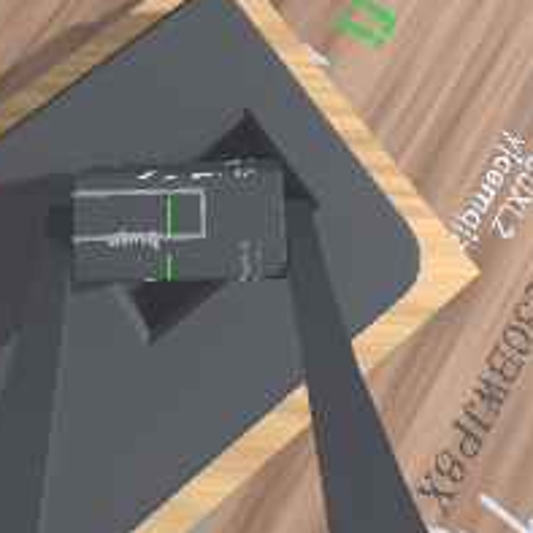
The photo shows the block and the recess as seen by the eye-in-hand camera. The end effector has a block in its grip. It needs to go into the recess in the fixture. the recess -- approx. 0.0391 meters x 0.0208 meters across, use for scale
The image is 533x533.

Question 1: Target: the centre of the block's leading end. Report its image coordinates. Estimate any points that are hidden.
(186,206)
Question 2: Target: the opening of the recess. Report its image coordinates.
(198,221)
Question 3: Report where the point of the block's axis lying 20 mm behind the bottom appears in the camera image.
(181,217)
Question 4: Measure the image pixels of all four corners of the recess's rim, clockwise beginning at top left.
(89,238), (244,118), (307,203), (149,332)
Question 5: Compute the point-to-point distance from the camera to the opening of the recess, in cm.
20.2 cm
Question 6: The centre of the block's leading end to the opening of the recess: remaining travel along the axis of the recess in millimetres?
Hard to tell from nearly end-on: probably 0 to 16 mm. A side view would help.
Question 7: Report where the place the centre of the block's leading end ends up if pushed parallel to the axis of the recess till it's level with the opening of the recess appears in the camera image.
(186,207)
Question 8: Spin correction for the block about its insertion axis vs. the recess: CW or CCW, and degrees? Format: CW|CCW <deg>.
CCW 35
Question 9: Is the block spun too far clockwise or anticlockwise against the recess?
clockwise
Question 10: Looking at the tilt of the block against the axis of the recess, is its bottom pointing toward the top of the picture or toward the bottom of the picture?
Up
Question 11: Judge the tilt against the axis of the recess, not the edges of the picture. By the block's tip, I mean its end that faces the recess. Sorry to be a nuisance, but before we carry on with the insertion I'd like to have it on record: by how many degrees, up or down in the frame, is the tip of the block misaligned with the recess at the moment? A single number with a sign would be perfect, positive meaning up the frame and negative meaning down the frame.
+7°
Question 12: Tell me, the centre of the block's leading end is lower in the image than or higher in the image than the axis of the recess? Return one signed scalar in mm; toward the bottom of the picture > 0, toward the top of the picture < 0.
-2
